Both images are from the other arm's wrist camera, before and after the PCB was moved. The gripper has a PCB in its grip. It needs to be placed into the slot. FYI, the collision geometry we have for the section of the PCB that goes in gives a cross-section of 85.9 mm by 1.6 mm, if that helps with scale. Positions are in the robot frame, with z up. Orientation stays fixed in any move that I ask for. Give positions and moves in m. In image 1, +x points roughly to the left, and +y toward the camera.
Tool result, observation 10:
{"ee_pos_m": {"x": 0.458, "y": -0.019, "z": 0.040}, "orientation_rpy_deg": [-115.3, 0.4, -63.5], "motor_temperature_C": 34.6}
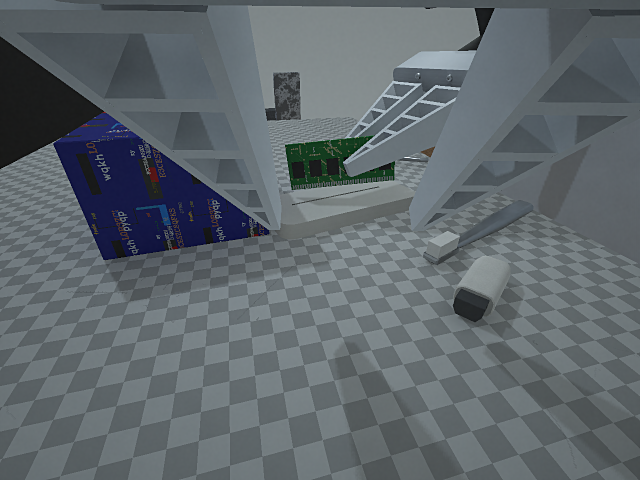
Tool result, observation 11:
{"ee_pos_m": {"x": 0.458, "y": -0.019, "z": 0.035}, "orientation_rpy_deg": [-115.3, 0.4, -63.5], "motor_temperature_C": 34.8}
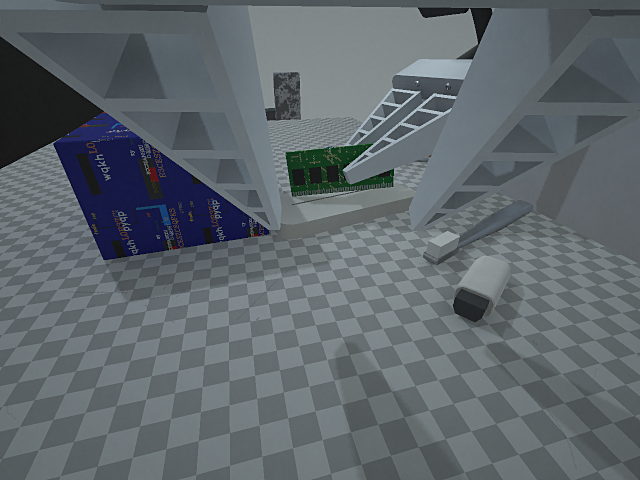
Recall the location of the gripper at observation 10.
{"x": 0.458, "y": -0.019, "z": 0.040}

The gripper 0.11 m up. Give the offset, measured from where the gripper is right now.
{"x": 0.000, "y": 0.000, "z": 0.110}
